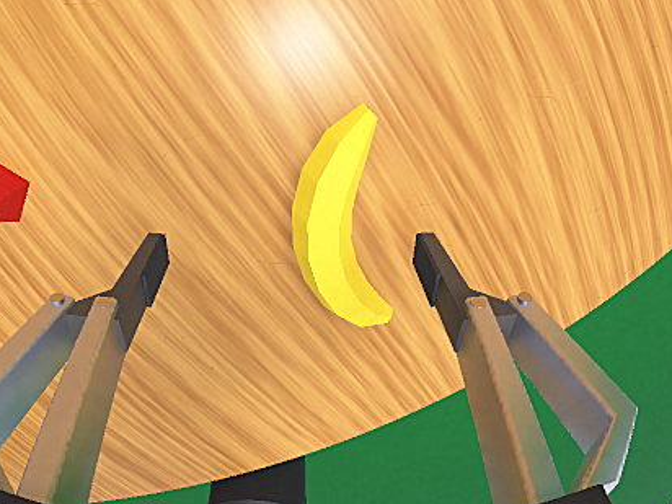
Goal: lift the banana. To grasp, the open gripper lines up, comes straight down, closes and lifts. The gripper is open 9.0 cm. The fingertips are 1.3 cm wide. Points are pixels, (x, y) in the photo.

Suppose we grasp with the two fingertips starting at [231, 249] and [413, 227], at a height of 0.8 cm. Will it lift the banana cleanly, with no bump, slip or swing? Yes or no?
Yes
